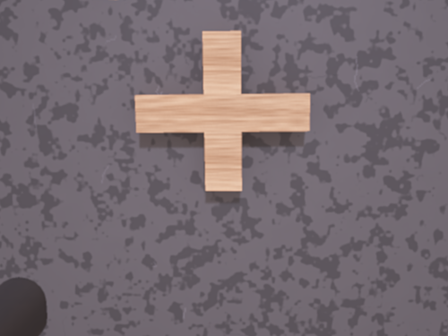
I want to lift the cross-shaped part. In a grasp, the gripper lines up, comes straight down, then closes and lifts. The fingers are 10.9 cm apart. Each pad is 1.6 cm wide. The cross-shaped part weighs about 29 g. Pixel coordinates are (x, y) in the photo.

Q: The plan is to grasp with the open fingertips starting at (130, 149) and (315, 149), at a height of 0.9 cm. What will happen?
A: It's held firmly, and lifts cleanly.
